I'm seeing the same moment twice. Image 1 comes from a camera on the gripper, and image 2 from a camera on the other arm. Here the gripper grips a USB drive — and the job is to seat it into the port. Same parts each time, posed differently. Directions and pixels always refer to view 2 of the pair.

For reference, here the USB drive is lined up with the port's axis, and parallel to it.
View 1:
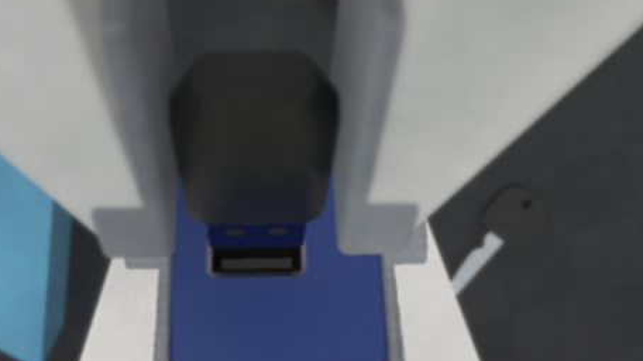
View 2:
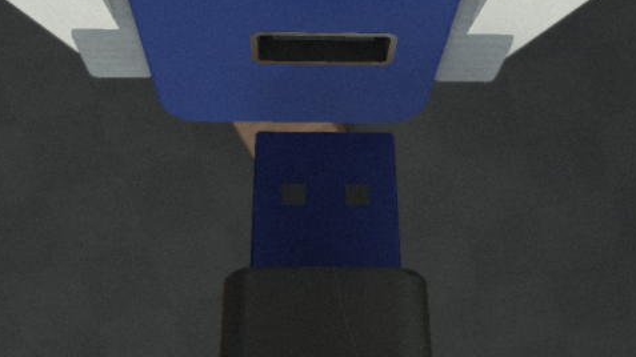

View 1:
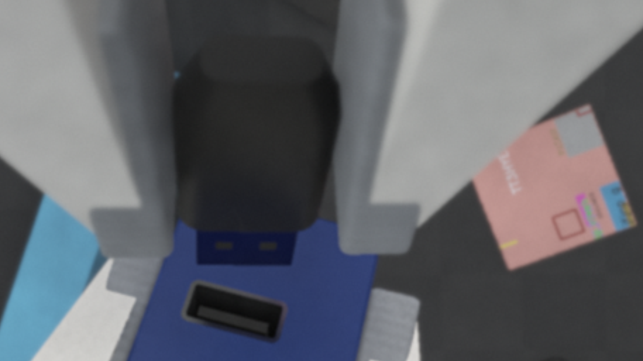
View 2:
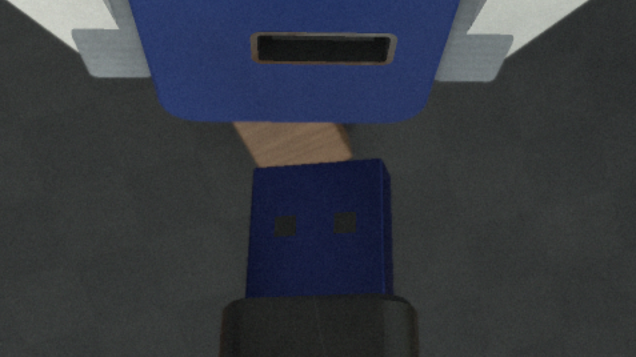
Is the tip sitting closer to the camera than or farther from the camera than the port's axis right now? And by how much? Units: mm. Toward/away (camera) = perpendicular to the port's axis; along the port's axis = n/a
Farther, 3.8 mm

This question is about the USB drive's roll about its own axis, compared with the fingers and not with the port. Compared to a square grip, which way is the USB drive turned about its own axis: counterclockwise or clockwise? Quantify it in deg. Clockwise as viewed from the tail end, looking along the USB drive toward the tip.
0 deg

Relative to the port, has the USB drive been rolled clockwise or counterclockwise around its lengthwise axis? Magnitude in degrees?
Counterclockwise, 16 deg

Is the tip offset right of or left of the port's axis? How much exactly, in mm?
Left, 0.2 mm
